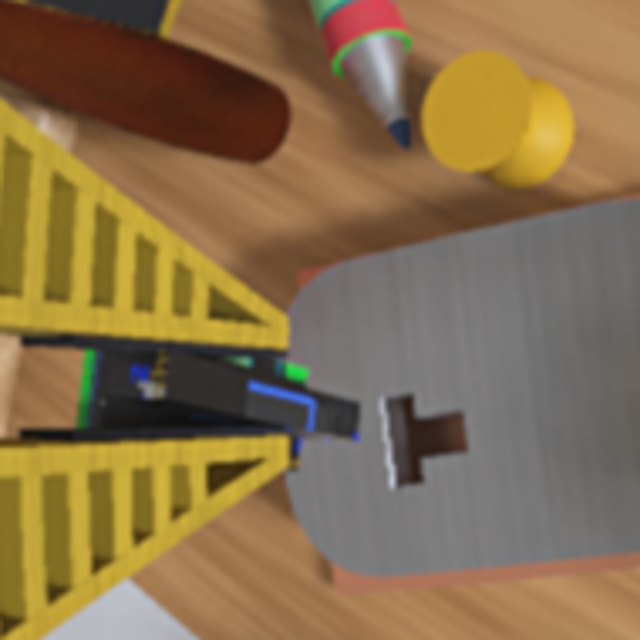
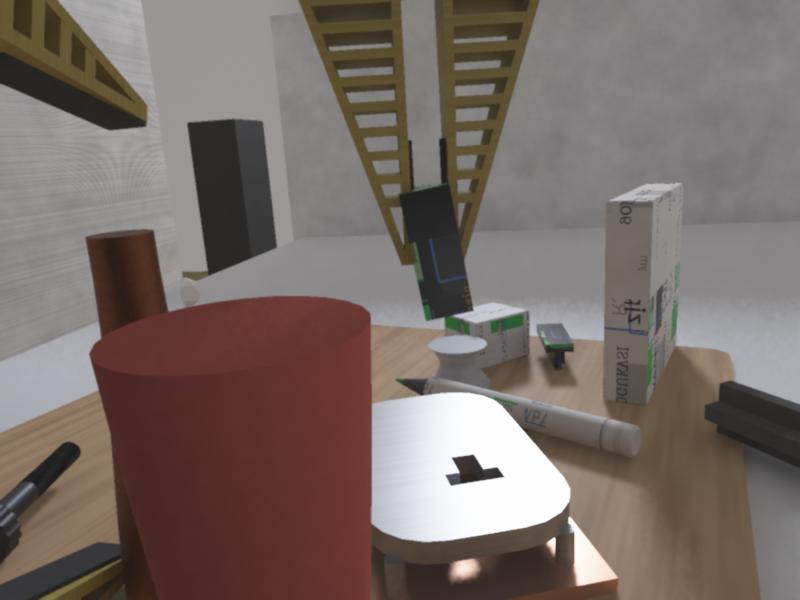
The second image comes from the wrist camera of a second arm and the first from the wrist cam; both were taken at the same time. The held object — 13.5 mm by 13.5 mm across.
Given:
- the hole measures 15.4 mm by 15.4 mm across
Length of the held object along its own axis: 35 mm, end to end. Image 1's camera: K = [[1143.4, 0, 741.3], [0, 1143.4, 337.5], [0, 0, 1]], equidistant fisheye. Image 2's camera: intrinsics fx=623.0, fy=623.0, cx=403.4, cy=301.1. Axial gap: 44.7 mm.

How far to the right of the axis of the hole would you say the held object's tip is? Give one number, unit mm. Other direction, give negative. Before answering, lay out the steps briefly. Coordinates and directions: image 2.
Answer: Leading end at (447, 309), hole at (470, 468)
Gap along the axis ≈ 44.7 mm
Pushed straight in, it lands at (454, 452)
Its miss has a component of 15.2 px left
Scale that way ≈ 3.4 px/mm
Offset = 15.2 / 3.4 = 4.5 mm
Answer: -4.5

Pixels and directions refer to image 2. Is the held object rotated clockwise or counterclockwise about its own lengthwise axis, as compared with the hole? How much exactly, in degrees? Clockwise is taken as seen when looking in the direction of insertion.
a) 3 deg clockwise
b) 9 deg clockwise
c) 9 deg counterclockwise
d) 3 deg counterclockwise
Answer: b

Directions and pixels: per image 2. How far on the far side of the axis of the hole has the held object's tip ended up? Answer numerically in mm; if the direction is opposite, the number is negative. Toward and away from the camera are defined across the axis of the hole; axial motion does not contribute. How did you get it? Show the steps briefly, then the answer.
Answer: Image 2: leading end at (447, 309), hole at (470, 468)
Image 1: leading end at (317, 421), hole at (425, 436)
Let g be the gap along the axis, d the offset away from image 2's camera, and s the offset to the right in image 2
s ≈ -4.5 mm
In image 2 it looks 43.8 mm out along the axis: 0.87 g + 0.49 d + 0.01 s = 43.8
In image 1 it looks 14.0 mm out along the axis: 0.52 g - 0.84 d + 0.15 s = 14.0
Solving: g = 44.7 mm, d = 10.2 mm
Answer: +10.2

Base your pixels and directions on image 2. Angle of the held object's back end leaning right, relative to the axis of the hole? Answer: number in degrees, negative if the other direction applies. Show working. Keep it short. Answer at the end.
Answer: Leading end at (447, 309)
30 mm back along its center line: (426, 206)
If it were straight, that would be at (442, 204)
The difference has a component of 16.2 px left
At about 3.66 px/mm, that's 16.2 / 3.66 = 4.4 mm
Its back end leans asin(4.4 / 30) = 8° that way, so its leading end points right
Answer: -8
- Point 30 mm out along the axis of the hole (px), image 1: (320, 441)
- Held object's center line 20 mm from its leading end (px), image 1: (216, 396)
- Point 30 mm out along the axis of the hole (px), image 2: (466, 369)
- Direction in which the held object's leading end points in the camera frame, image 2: [0.21, 0.94, 0.26]
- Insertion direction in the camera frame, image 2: [0.06, 0.97, 0.24]
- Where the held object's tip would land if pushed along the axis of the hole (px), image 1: (479, 417)

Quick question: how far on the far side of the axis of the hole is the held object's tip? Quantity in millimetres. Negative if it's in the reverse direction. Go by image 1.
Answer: -10.5

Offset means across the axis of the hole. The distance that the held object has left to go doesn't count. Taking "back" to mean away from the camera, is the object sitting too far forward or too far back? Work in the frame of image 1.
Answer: too far forward

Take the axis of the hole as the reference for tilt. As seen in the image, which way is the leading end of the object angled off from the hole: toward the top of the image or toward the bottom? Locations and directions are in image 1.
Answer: bottom

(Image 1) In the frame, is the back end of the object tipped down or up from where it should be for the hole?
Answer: up
